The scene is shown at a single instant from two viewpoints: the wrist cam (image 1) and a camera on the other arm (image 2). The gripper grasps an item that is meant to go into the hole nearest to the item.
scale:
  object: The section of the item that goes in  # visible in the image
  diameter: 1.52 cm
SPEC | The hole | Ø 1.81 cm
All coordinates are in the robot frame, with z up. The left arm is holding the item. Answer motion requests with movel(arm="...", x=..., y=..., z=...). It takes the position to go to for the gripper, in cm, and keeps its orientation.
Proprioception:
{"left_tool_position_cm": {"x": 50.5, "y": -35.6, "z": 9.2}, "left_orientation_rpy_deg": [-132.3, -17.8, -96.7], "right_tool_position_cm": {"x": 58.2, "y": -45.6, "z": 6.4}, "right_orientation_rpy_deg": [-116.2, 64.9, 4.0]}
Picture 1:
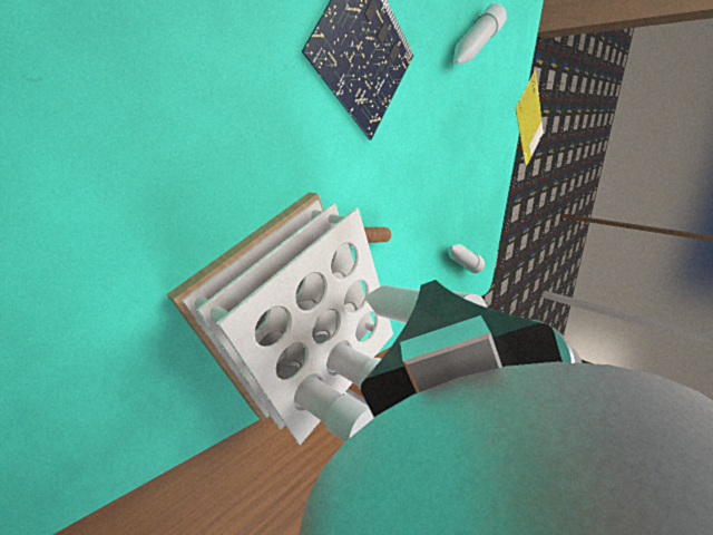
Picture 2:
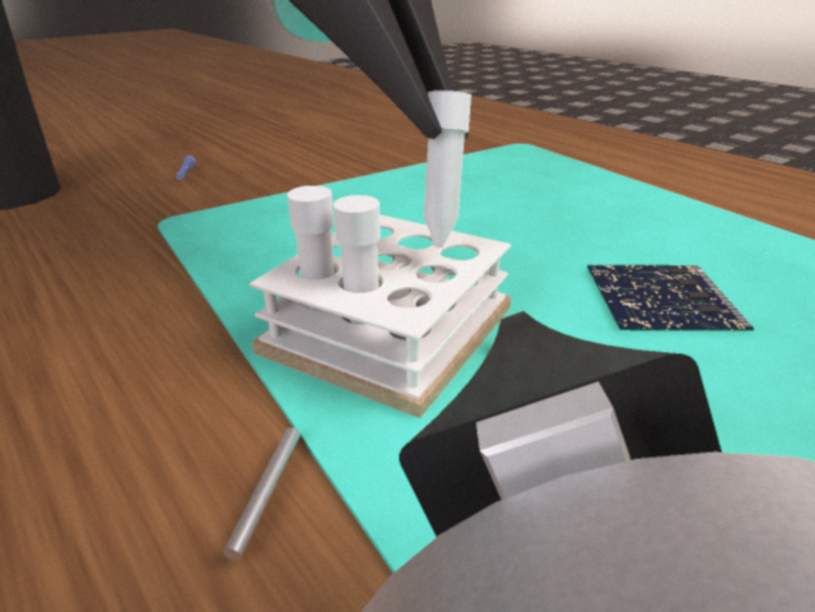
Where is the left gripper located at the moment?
{"x": 50.5, "y": -35.6, "z": 9.2}
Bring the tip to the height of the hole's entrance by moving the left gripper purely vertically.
movel(arm="left", x=50.5, y=-35.6, z=8.2)
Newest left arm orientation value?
[-132.3, -17.8, -96.7]
